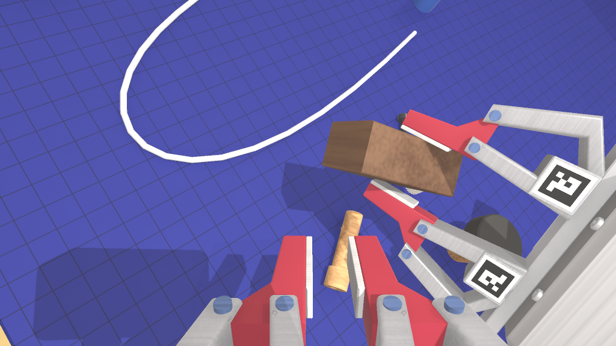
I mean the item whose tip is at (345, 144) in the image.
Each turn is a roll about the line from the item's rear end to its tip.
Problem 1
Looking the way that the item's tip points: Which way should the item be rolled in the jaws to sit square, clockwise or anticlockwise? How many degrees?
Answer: anticlockwise, 21°

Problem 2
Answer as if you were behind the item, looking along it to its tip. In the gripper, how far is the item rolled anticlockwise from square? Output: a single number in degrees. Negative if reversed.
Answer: -21

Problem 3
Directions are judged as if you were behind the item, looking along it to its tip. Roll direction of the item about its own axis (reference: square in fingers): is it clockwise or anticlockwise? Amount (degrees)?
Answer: clockwise, 21°

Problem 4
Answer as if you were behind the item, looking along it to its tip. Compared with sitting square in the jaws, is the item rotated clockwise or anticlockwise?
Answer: clockwise
